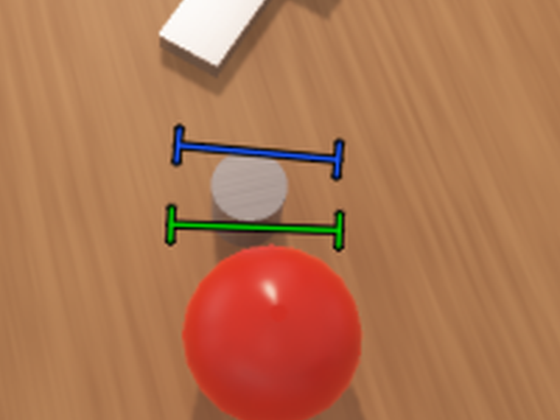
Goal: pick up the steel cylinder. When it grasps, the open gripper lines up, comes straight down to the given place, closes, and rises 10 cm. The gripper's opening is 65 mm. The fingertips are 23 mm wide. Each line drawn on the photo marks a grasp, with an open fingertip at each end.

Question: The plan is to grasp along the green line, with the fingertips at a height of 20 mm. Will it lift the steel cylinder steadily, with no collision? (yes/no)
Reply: yes
